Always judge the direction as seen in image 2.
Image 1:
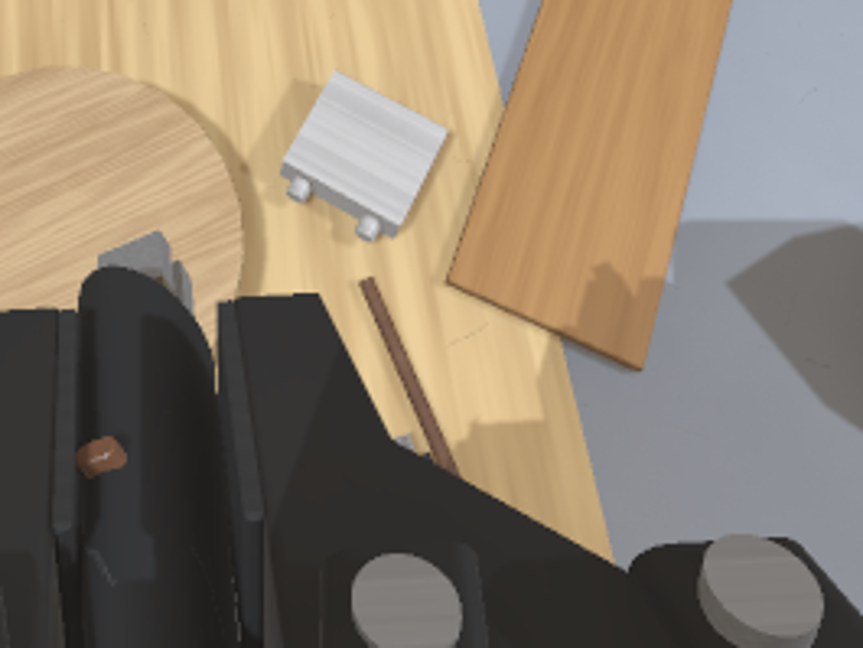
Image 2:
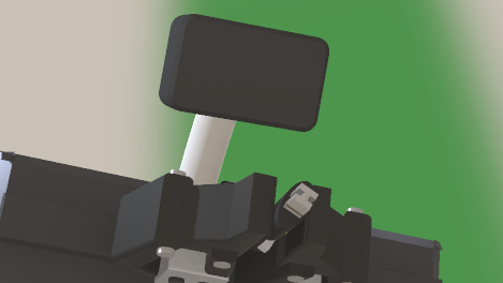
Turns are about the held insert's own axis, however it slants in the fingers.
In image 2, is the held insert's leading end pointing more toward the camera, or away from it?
toward
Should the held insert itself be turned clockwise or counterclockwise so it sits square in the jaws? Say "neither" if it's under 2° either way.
counterclockwise
